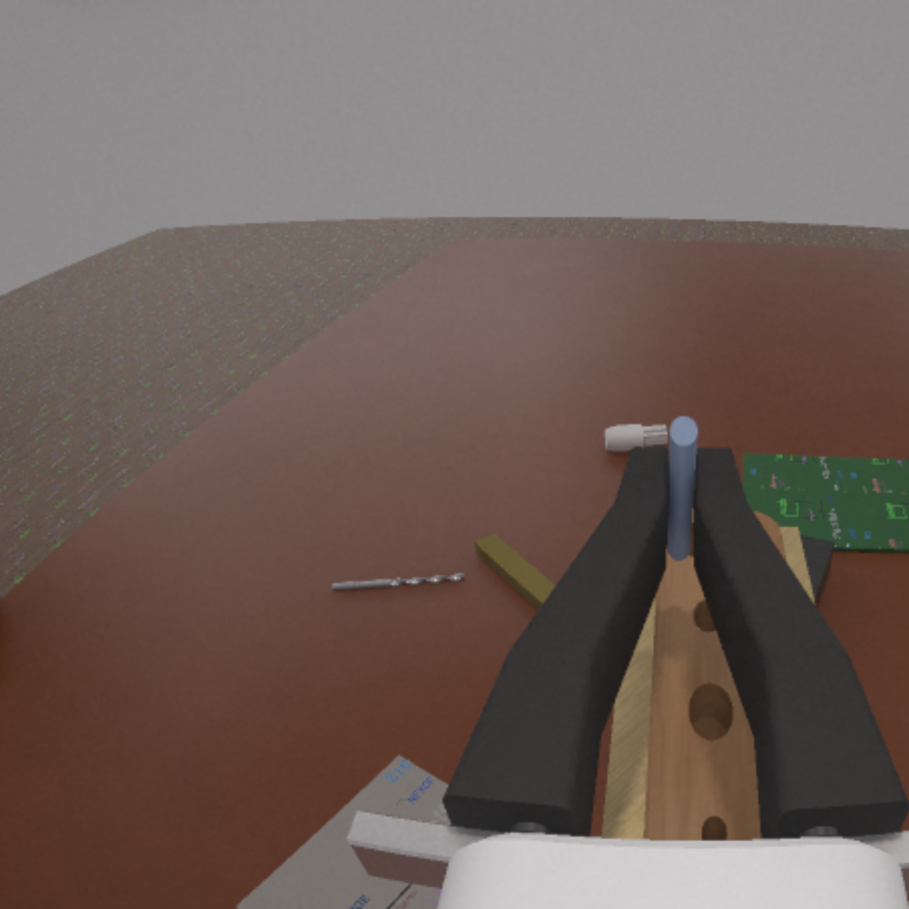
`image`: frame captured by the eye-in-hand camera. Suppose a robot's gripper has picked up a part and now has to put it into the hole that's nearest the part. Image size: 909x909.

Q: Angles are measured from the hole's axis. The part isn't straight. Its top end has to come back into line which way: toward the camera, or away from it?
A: away
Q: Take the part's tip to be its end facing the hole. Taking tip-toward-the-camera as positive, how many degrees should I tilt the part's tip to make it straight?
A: 7 degrees
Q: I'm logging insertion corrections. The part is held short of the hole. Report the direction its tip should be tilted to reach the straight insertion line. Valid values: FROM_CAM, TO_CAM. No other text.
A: TO_CAM
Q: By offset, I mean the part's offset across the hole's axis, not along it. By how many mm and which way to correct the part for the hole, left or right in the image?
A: 8.0 mm right
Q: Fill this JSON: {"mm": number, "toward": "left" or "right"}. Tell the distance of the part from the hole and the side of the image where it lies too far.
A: {"mm": 8.0, "toward": "left"}
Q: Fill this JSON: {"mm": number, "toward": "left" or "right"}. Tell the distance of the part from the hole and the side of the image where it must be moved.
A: {"mm": 8.0, "toward": "right"}
